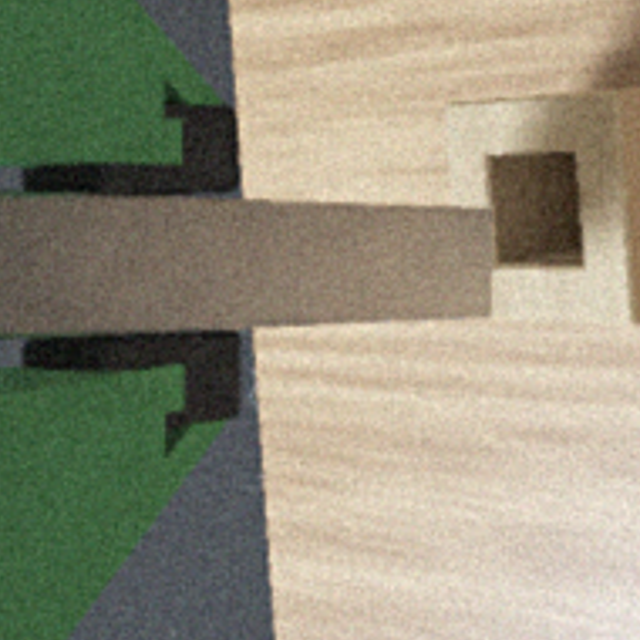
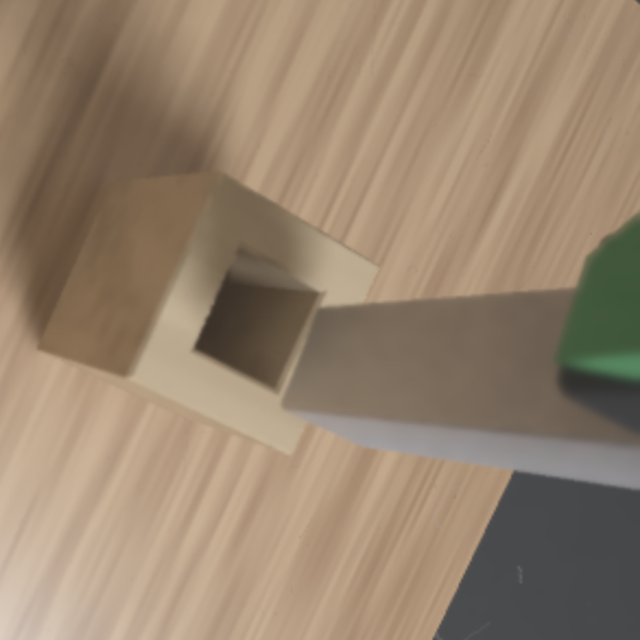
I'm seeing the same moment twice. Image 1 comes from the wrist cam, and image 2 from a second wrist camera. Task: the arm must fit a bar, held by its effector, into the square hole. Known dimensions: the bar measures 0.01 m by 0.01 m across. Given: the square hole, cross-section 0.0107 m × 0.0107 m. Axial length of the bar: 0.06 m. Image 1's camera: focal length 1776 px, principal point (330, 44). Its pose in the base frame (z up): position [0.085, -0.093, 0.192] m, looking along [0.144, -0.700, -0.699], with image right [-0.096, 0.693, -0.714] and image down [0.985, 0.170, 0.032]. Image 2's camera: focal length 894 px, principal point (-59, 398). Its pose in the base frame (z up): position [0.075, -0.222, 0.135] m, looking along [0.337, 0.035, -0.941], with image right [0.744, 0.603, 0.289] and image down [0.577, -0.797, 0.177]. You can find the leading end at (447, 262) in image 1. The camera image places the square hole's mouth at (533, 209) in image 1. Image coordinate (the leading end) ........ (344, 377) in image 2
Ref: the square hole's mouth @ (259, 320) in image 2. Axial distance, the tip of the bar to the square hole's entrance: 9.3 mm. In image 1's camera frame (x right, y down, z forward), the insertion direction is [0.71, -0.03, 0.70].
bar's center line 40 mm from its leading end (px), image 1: (126, 263)
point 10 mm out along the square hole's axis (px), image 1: (463, 220)
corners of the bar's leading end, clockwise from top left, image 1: (404, 208), (491, 207), (492, 318), (405, 315)
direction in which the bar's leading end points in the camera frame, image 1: [0.65, 0.09, 0.75]
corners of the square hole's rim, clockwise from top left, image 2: (241, 246), (322, 292), (277, 390), (194, 349)
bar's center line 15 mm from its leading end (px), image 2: (480, 383)
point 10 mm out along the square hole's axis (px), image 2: (331, 331)
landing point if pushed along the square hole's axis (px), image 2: (277, 362)
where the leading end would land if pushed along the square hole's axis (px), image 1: (512, 250)
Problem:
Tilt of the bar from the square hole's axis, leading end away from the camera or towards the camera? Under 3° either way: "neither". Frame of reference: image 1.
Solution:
away
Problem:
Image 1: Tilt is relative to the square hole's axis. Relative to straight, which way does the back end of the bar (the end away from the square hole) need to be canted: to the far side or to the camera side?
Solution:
Far side
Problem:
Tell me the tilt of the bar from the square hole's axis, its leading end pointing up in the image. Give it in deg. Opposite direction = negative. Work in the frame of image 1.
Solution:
-6
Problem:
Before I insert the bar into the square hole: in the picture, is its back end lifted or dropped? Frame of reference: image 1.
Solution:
Lifted
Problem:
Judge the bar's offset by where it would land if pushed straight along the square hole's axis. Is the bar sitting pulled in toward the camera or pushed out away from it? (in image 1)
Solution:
Pushed out away from the camera, 3.4 mm.
